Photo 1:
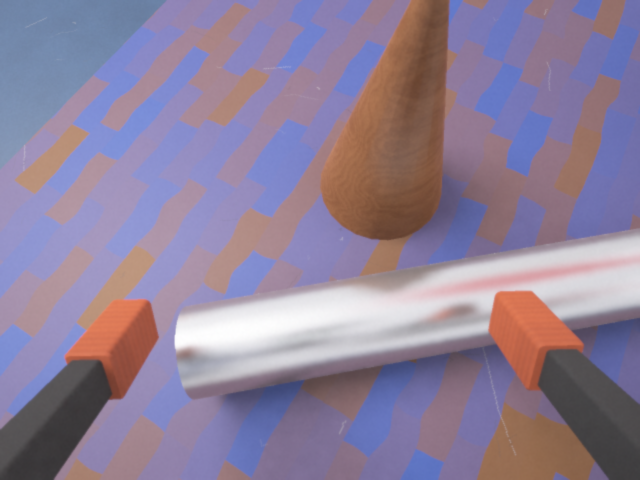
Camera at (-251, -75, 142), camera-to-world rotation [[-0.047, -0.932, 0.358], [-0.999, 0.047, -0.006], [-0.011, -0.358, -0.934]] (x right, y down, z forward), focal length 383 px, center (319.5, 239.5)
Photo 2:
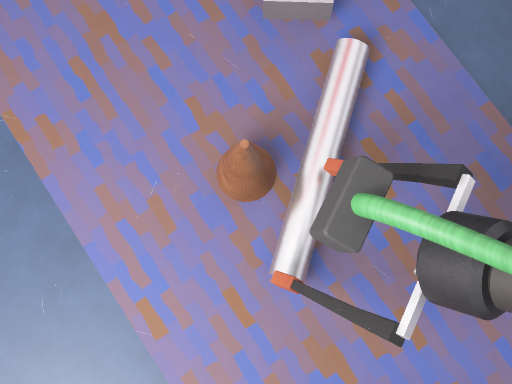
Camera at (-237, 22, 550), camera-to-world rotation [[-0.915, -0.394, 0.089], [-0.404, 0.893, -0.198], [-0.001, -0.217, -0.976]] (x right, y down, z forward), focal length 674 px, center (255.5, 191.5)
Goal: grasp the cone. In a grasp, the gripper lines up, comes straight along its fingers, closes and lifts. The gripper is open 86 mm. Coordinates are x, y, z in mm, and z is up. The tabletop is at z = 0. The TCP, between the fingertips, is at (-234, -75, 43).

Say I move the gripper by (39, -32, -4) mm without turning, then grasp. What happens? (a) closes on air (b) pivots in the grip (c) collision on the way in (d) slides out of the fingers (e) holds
a

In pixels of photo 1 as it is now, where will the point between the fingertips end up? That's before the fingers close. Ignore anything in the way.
(419, 183)

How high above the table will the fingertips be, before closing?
39 mm
